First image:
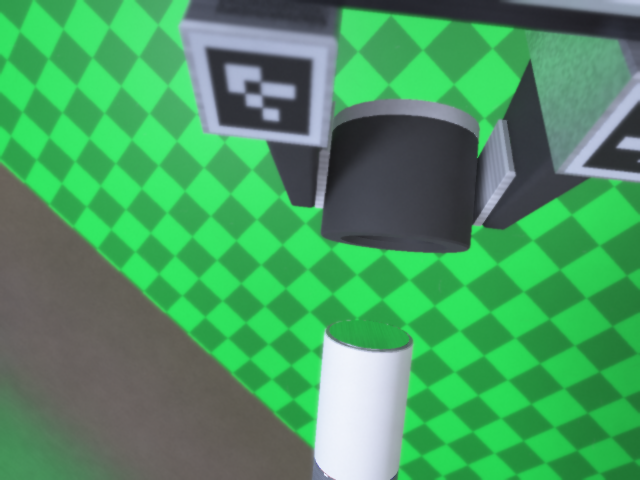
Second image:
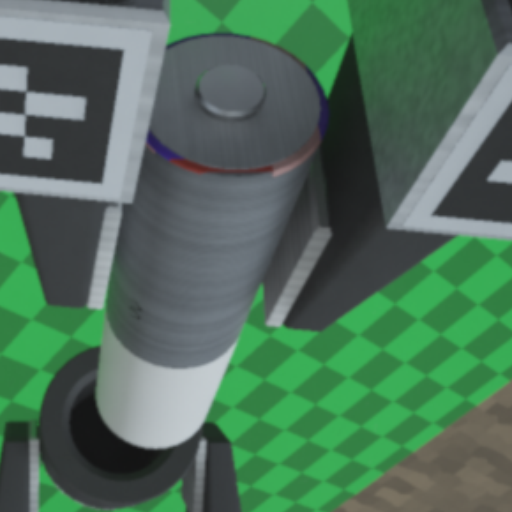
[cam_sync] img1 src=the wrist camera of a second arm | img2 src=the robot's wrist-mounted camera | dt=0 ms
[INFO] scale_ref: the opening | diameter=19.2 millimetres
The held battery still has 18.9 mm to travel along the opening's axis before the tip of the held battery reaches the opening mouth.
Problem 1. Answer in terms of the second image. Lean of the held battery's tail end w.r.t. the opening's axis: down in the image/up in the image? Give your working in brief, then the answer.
Tip at (152, 396)
50 mm back along its center line: (201, 202)
If it were straight, that would be at (226, 309)
The difference has a component of 112.8 px up in the image
At about 8.98 px/mm, that's 112.8 / 8.98 = 12.6 mm
Its tail end leans asin(12.6 / 50) = 15° that way, so its tip points down in the image
Final answer: Up
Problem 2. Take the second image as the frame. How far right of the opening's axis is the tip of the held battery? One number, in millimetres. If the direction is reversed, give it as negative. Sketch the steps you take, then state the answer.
Tip at (152, 396), opening at (120, 421)
Gap along the axis ≈ 18.9 mm
Pushed straight in, it lands at (136, 414)
Its miss has a component of 15.9 px right
Scale that way ≈ 5.36 px/mm
Offset = 15.9 / 5.36 = 3.0 mm
Final answer: 3.0
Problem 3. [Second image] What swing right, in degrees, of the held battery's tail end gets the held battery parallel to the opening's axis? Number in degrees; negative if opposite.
2
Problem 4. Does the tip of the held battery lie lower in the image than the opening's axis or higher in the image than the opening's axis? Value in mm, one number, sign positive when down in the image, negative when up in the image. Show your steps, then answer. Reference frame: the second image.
Tip at (152, 396), opening at (120, 421)
Gap along the axis ≈ 18.9 mm
Pushed straight in, it lands at (136, 414)
Its miss has a component of 7.4 px up in the image
Scale that way ≈ 5.32 px/mm
Offset = 7.4 / 5.32 = 1.4 mm
Final answer: -1.4
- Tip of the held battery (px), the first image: (368, 333)
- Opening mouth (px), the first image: (393, 243)
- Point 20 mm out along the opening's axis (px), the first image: (383, 341)
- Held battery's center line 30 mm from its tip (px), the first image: (355, 465)
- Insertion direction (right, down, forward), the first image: [0.11, -0.99, 0.10]
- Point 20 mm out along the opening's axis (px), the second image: (135, 403)
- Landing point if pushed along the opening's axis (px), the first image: (377, 242)
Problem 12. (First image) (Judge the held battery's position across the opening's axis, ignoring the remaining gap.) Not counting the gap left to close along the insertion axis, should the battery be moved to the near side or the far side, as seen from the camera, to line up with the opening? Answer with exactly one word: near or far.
near
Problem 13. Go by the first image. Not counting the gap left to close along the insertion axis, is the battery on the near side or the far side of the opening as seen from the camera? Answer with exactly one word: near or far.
far
